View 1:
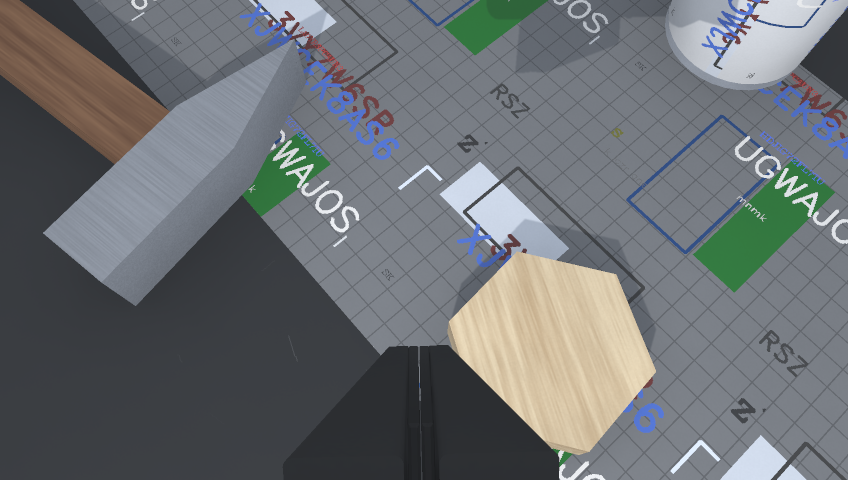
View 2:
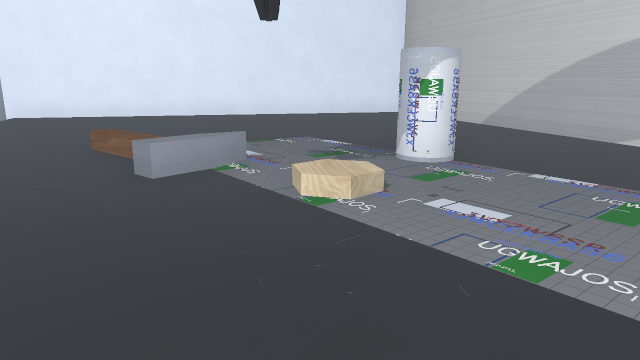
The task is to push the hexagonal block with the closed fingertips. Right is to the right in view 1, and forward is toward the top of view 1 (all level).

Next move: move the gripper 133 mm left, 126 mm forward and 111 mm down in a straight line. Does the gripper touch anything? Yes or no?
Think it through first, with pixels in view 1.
Path of the gripper's tip: [419, 377] to [104, 122]
Height above the table: 131 mm to 20 mm
After 184 mm, a finger hits the hammer at [125, 157].
Answer: Yes
